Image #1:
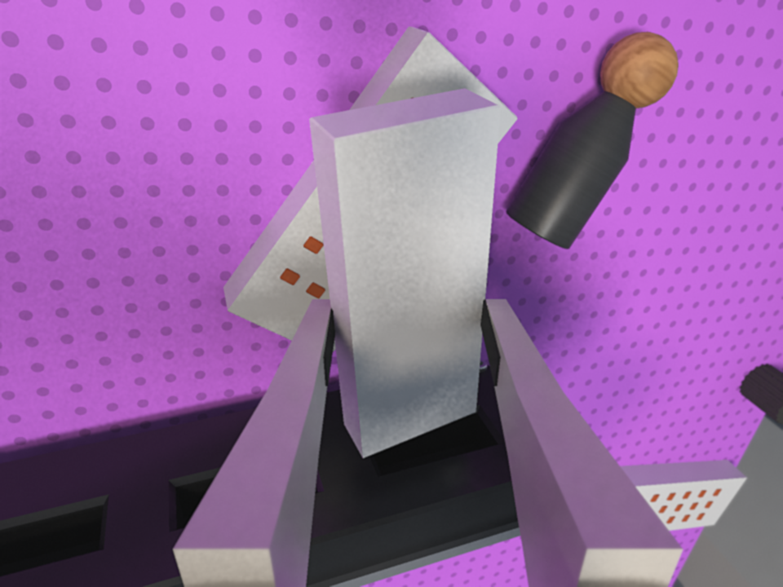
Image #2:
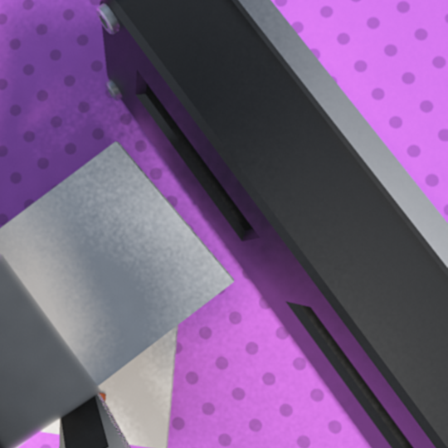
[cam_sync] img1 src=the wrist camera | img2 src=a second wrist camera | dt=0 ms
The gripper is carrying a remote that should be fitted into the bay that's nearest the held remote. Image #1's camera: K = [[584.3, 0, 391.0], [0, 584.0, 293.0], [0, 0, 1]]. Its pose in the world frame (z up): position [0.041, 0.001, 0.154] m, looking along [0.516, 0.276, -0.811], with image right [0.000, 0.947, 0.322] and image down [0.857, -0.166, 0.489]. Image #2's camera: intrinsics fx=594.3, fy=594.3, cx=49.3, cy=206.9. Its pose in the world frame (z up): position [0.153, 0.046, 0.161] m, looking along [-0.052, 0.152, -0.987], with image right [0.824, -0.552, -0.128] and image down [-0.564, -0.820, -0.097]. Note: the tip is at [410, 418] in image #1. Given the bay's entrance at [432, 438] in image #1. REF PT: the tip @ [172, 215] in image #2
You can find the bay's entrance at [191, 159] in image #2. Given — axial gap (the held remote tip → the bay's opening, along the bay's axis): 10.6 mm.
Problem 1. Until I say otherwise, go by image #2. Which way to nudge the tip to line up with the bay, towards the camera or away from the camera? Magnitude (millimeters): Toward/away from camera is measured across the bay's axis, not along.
Away, 0.3 mm
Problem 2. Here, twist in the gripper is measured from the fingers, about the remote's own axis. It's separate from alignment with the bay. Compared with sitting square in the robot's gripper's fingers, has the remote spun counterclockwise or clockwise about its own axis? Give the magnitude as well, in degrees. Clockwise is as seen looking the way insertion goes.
Counterclockwise, 26°
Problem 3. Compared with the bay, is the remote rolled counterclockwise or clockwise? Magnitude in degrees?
Counterclockwise, 7°
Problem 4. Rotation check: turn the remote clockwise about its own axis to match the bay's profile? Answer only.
Yes
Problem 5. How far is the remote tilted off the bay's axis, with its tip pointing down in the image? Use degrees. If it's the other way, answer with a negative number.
-3
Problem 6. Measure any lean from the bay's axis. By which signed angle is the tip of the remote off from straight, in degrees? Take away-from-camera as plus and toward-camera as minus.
+5°
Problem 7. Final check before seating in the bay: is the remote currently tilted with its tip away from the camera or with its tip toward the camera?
It is tilted with its tip 5° away from the camera.
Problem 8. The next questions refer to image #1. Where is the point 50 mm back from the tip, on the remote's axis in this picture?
[408, 287]
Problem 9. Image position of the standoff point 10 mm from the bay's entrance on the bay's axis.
[433, 414]
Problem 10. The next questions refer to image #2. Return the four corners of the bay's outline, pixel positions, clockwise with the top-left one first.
[141, 78], [253, 231], [239, 235], [139, 98]
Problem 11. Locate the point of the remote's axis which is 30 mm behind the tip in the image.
[63, 297]
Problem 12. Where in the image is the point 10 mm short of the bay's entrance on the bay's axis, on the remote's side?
[154, 185]
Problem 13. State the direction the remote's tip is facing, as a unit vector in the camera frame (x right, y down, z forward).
[0.80, -0.60, 0.03]
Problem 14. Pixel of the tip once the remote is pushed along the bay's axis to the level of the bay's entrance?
[212, 187]
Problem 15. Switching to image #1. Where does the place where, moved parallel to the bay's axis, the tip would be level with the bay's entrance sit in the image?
[409, 443]
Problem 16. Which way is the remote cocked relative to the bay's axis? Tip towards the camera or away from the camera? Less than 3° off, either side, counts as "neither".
Away
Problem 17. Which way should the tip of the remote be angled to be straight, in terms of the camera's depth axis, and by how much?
Toward the camera, 5°
